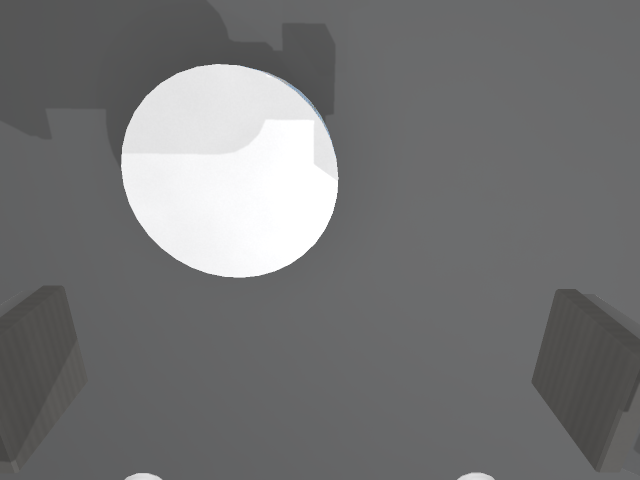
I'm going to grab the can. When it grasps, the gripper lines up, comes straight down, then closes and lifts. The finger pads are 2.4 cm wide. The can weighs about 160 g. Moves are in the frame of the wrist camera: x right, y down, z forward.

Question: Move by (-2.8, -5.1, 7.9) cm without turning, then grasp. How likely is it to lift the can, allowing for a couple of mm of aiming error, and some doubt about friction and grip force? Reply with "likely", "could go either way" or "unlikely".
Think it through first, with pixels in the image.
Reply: Open fingertips: (126, 173) and (377, 176)
Their height above the table: 1.8 cm
Way in: clear.
The fingers overlap it by 1.7 cm from their tips.
Width at the pads: 8.4 cm
Once gripped, the pads press on it head-on.
Weight: about 160 g
Center of mass: (238, 172), 0.1 cm horizontally from the middle of where it's gripped
The pads can hold that.
Answer: likely

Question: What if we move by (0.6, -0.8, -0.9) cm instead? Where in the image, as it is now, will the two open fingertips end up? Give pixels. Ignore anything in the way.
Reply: (82, 305) and (592, 308)

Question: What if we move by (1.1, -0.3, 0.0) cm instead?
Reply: (124, 323) and (586, 326)

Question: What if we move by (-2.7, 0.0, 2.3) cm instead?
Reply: (36, 316) and (407, 318)

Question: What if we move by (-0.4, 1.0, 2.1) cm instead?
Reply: (107, 351) and (485, 353)
